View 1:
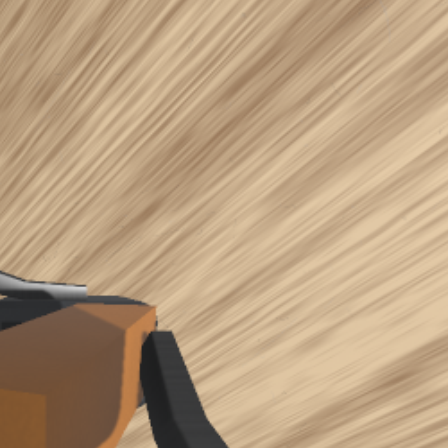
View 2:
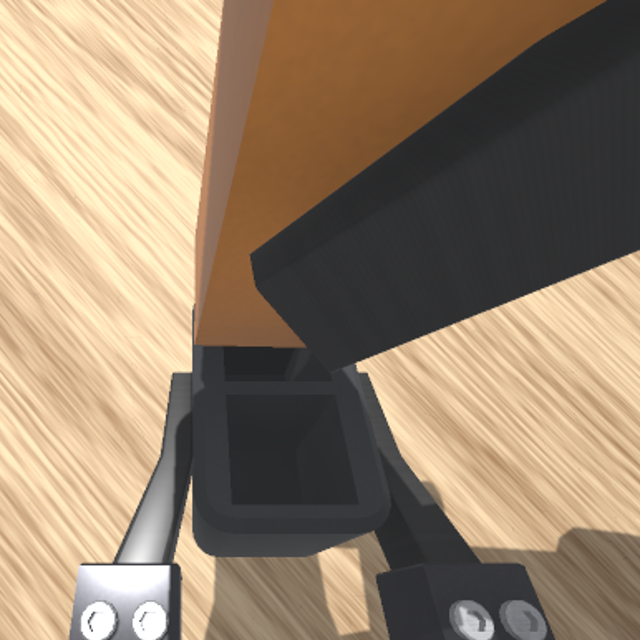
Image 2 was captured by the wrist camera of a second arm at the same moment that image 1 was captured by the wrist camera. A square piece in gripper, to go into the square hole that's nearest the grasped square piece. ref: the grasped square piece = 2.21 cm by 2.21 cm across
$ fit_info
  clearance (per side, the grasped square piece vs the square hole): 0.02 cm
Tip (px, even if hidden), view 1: [114, 341]
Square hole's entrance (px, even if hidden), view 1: [101, 356]
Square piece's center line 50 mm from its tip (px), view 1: [53, 392]
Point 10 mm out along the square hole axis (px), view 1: [105, 362]
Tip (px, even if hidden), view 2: [248, 294]
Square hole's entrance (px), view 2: [272, 338]
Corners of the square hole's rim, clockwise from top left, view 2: [220, 301], [314, 301], [332, 380], [225, 380]
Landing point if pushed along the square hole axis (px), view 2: [242, 329]
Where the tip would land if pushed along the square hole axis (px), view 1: [109, 336]
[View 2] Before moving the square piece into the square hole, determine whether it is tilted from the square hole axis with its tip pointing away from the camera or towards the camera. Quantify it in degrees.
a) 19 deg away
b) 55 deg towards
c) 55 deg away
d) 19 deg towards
a
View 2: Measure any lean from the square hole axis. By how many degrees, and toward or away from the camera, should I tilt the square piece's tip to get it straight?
19 degrees, toward the camera.
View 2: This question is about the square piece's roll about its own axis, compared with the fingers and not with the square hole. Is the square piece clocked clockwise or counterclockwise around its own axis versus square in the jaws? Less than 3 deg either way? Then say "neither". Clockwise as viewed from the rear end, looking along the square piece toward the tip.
neither
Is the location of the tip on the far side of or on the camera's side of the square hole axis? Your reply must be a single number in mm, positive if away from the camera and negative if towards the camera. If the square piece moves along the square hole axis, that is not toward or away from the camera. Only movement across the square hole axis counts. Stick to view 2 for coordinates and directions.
0
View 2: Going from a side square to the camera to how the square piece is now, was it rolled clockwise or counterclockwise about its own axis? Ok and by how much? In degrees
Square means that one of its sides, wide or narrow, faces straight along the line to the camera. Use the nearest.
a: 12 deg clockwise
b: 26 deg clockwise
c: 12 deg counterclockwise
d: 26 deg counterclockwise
d
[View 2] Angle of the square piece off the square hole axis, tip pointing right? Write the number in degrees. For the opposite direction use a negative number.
-9
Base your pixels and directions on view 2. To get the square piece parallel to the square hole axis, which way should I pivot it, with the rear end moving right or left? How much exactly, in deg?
Left, 9 deg
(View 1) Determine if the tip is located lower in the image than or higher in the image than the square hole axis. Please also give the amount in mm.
Higher, 7 mm
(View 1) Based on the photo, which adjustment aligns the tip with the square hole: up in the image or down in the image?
Down
